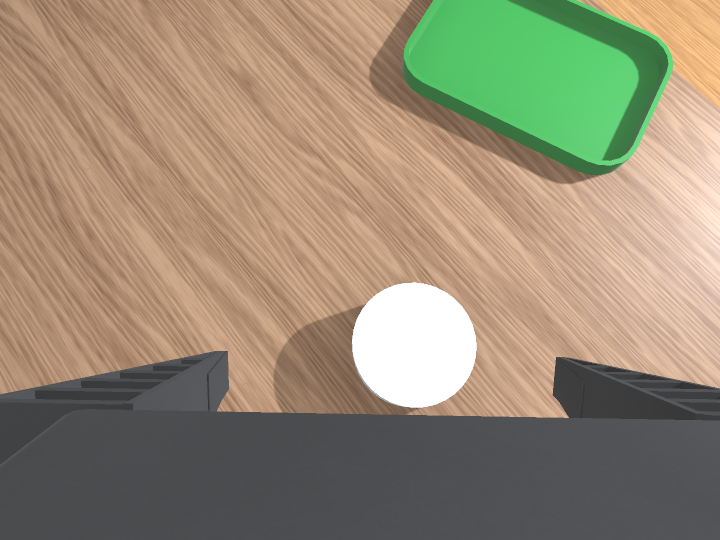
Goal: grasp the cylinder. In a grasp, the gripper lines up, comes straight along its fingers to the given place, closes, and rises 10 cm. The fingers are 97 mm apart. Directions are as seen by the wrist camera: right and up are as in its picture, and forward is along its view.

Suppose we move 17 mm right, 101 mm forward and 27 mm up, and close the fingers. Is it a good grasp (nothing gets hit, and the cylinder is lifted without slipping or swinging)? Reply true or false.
false

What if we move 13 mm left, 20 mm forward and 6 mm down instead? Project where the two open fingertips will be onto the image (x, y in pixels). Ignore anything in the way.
[206, 376] and [492, 381]
